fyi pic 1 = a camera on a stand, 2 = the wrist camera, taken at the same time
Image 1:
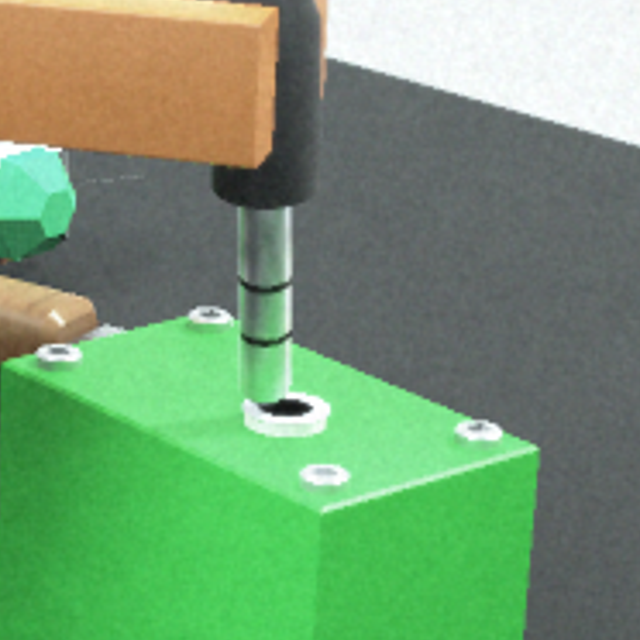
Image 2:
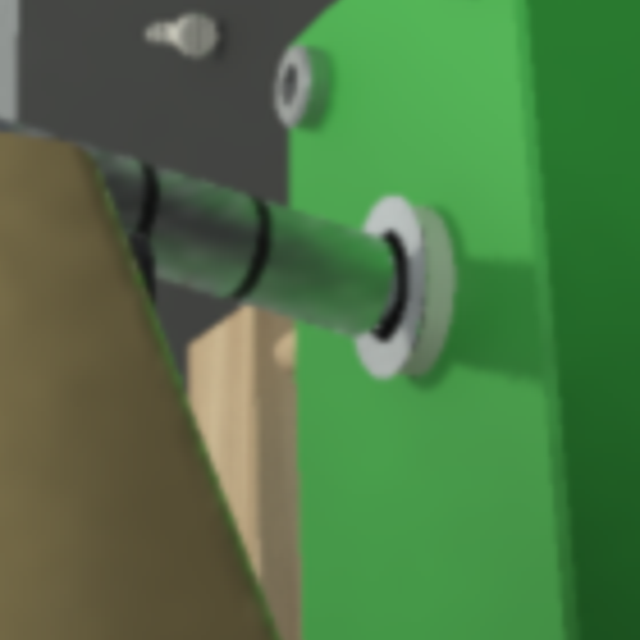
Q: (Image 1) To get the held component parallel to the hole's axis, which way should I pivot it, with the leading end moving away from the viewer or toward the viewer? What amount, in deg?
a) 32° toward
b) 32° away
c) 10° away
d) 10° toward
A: d

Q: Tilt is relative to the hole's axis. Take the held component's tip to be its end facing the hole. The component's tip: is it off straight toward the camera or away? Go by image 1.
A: Away, by 10°.

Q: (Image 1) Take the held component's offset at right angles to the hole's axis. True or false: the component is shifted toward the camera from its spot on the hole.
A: True

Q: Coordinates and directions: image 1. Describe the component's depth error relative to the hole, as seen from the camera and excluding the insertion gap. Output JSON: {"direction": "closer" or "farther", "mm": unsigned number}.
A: {"direction": "closer", "mm": 0.9}

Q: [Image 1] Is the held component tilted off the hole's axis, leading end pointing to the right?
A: yes

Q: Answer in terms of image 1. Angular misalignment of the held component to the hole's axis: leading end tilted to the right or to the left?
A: right

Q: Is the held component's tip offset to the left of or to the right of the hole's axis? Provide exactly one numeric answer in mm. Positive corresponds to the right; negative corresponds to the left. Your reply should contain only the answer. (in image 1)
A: -2.8
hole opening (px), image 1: (285, 407)
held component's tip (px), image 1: (264, 396)
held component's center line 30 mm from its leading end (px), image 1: (265, 184)
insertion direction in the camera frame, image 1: [-0.02, 0.90, 0.44]
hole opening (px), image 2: (387, 286)
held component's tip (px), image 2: (378, 290)
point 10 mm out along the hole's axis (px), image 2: (233, 263)
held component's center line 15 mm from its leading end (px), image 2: (157, 222)
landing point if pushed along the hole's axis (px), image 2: (405, 294)
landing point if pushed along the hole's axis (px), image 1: (264, 409)

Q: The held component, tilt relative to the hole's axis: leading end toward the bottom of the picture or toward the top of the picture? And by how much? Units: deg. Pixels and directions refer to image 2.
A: down, 8°
